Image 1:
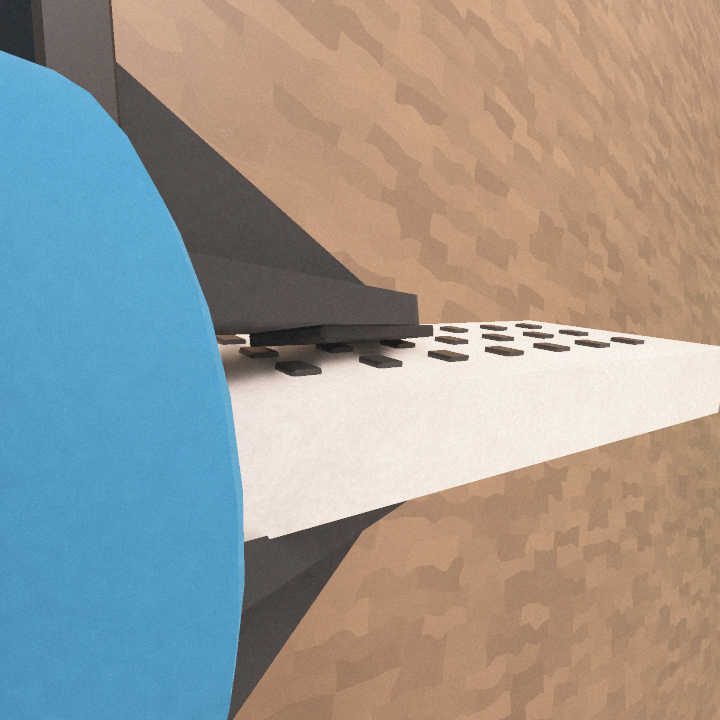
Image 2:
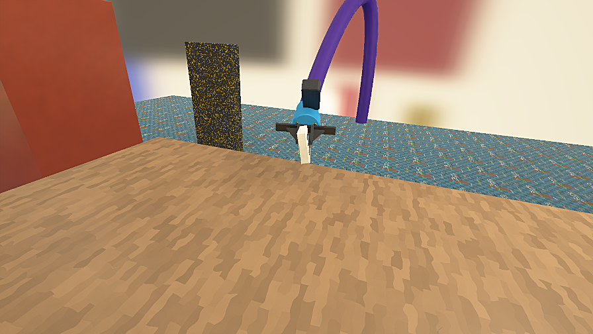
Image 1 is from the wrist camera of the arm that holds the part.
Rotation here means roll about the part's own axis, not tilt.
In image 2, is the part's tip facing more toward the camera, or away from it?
Toward
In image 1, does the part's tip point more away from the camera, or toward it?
Away
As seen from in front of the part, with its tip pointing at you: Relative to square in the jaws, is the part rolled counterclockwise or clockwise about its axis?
Counterclockwise
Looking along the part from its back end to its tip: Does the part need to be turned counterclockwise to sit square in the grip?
Yes
